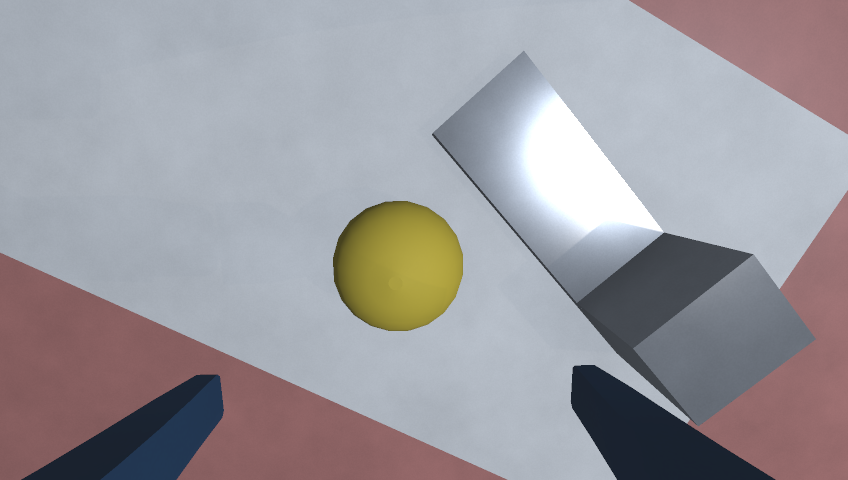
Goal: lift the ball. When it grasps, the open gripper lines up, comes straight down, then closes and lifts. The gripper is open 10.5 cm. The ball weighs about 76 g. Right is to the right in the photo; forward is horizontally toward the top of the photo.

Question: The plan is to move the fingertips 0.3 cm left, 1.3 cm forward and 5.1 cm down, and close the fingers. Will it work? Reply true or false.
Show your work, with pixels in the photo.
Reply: Open fingertips: (271, 297) and (519, 292)
Their height above the table: 5.7 cm
Way in: clear.
The fingers overlap it by 0.5 cm from their tips.
They meet a corner or a slope.
That's too steep for friction to hold.
Answer: false

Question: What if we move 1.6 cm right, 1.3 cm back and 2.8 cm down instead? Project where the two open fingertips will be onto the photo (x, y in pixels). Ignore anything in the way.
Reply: (303, 383) and (580, 376)

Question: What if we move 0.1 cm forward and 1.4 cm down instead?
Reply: (242, 367) and (555, 359)

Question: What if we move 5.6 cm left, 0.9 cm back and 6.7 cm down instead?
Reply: (173, 332) and (397, 327)
